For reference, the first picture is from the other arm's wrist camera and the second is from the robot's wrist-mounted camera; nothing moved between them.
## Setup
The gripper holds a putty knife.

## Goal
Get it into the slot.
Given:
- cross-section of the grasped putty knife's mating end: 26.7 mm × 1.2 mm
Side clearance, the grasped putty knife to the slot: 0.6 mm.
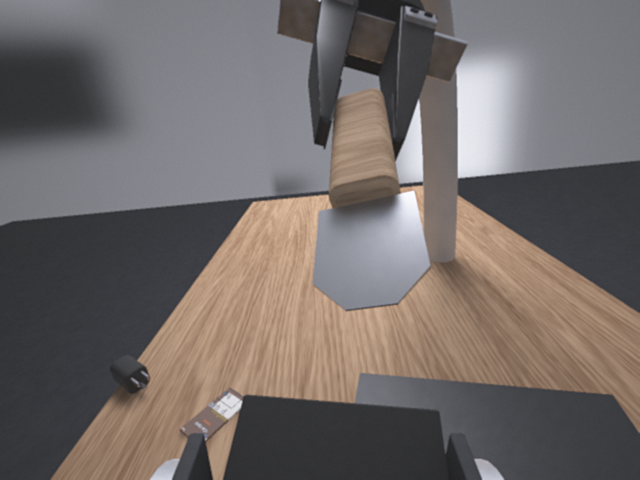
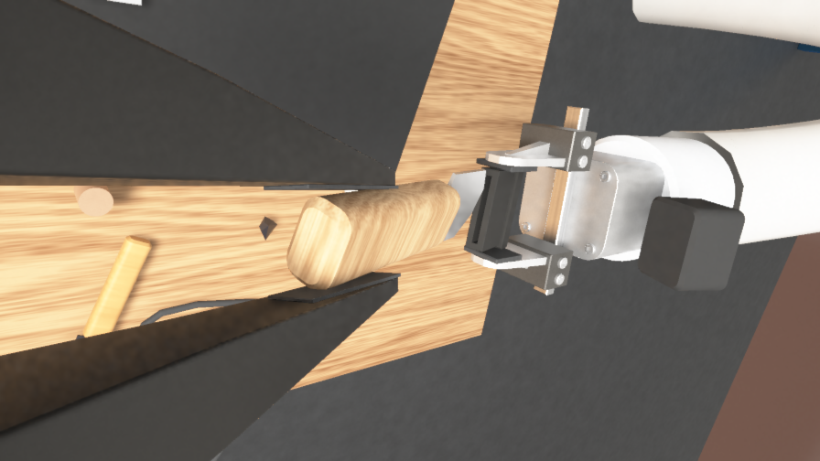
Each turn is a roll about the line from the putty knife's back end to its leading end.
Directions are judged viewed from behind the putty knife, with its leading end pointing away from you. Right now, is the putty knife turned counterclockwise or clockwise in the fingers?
Clockwise
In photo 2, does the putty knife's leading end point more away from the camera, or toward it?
Away
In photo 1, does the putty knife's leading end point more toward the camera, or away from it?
Toward
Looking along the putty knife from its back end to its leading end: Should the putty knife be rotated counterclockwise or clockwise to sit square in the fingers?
Counterclockwise
